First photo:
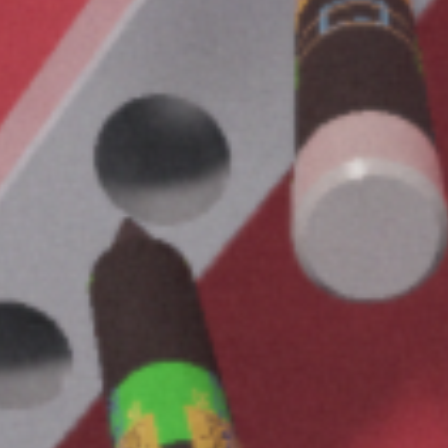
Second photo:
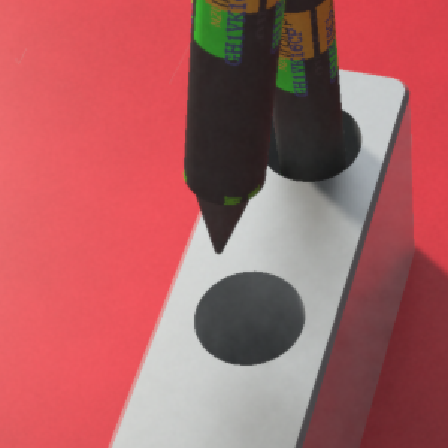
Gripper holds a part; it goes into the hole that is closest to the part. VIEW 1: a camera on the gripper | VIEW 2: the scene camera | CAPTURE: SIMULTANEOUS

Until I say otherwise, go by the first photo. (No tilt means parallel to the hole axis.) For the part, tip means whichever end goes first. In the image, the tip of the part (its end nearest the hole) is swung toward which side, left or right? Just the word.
left
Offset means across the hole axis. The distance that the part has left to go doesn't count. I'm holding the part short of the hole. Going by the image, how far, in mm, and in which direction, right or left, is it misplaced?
3.2 mm, left
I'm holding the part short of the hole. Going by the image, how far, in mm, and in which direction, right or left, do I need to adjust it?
3.2 mm, right
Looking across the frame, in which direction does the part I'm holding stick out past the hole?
To the left.
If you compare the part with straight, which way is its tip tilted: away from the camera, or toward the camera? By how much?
Away from the camera, 3 degrees
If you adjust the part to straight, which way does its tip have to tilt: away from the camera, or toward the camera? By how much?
Toward the camera, 3 degrees
